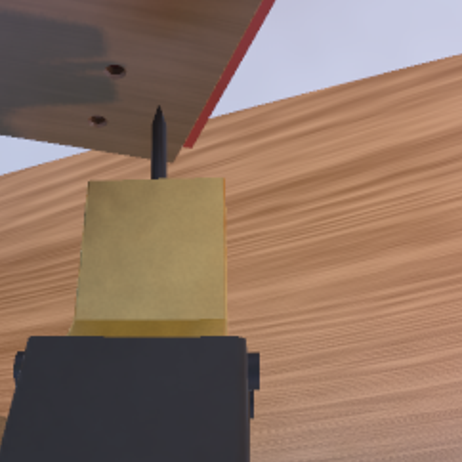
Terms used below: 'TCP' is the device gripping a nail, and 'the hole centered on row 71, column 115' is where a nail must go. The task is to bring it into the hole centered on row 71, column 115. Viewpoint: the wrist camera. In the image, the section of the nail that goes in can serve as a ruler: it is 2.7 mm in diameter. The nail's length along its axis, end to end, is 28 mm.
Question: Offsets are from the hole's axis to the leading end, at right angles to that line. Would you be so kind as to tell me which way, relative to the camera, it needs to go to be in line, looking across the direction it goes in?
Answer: Away from the camera
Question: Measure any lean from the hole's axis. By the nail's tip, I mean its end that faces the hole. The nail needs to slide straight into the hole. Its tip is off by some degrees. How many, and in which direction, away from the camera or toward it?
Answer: 8.0 degrees, toward the camera.
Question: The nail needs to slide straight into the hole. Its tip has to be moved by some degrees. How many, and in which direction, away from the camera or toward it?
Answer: 8.0 degrees, away from the camera.
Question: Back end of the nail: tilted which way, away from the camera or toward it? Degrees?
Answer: Away from the camera, 8.0°
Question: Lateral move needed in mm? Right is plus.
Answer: -8 mm
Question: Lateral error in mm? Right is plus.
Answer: 8 mm
